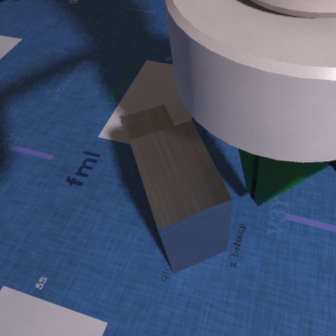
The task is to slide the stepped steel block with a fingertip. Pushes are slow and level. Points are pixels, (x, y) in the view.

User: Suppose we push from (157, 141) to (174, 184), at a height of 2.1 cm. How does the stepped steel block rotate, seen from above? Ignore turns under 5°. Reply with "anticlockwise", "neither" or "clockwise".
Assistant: neither

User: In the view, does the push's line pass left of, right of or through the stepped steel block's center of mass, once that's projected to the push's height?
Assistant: Through it

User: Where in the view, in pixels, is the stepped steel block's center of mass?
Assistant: (175, 186)
